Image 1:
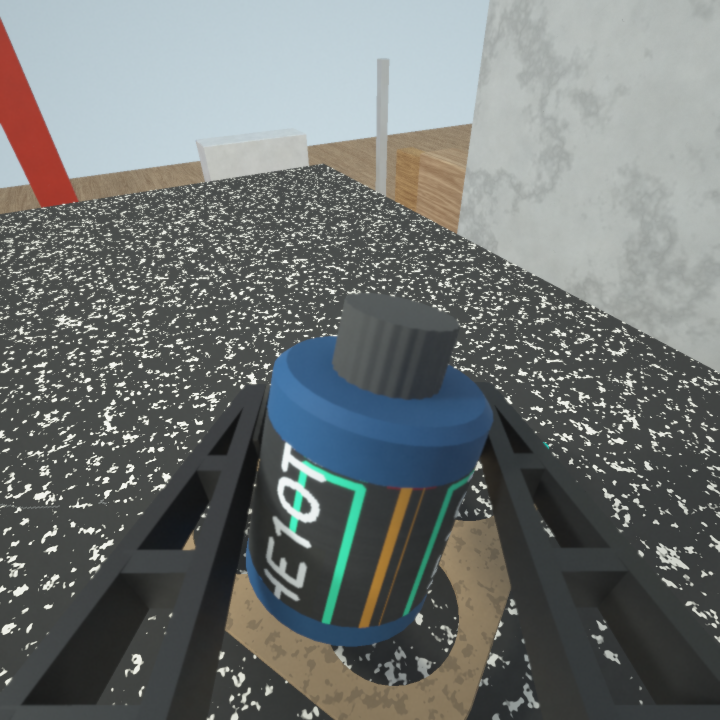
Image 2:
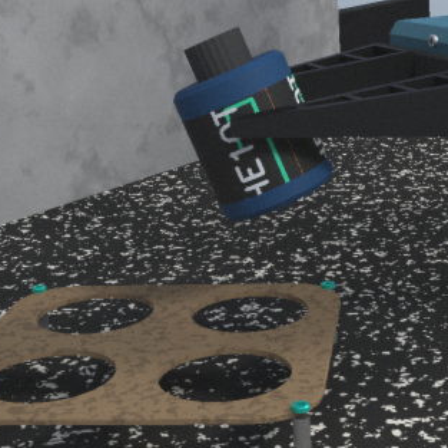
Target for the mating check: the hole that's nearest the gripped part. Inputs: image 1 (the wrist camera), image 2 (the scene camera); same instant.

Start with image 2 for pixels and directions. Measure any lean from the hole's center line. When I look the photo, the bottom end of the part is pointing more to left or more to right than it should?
right

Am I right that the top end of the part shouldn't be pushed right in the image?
No

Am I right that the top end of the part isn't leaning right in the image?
Yes

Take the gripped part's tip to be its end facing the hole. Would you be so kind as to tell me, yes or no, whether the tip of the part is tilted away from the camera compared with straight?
No

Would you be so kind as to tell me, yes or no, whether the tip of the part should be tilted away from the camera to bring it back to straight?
Yes

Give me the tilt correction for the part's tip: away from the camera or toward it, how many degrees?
Away from the camera, 5°

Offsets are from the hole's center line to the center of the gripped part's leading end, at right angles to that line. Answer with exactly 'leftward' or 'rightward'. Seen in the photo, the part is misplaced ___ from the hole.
rightward

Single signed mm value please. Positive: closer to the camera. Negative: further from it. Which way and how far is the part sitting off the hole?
9.2

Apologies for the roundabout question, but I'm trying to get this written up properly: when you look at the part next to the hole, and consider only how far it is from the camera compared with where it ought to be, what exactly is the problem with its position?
It's too close to the camera

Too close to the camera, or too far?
Too close.
